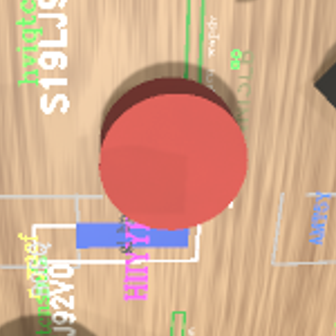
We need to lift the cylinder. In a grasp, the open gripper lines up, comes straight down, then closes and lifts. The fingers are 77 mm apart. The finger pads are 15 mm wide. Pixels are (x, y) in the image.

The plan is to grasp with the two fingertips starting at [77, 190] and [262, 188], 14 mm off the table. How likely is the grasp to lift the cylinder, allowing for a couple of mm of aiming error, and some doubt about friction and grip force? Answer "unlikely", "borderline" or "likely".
likely
